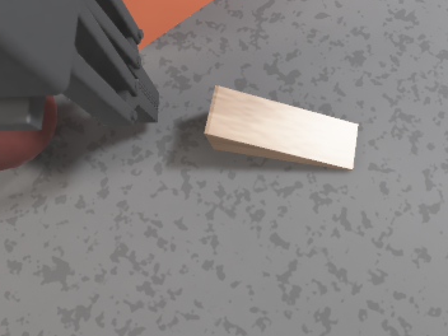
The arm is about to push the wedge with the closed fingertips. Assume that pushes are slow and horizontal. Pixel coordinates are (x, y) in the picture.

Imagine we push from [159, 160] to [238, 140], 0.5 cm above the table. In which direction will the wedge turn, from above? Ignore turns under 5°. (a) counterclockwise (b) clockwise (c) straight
c

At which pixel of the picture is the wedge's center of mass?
[267, 129]

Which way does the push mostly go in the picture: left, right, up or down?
right
